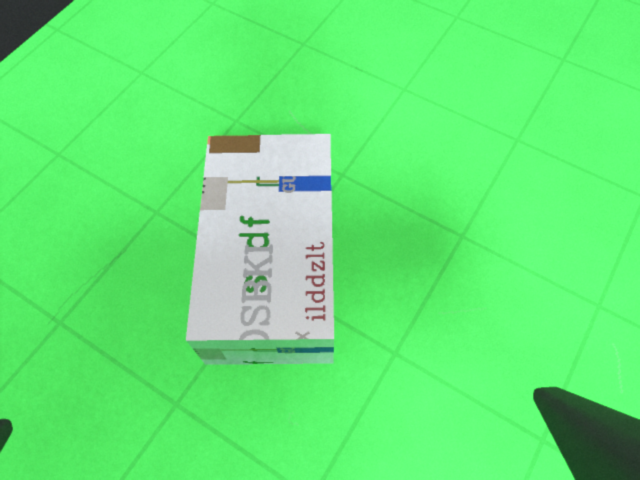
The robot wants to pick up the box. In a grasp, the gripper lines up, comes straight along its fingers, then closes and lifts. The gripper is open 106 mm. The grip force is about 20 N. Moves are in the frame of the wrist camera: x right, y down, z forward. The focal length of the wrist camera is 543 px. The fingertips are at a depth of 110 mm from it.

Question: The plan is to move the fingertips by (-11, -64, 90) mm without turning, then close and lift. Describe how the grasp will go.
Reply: The fingers miss it, and close on air.

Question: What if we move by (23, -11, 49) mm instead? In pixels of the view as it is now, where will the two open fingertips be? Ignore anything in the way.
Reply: (184, 331) and (545, 311)

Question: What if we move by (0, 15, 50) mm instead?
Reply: (107, 417) and (467, 396)

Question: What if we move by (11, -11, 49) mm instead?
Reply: (147, 329) and (506, 308)

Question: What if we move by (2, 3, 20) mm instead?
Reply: (66, 409) and (508, 383)
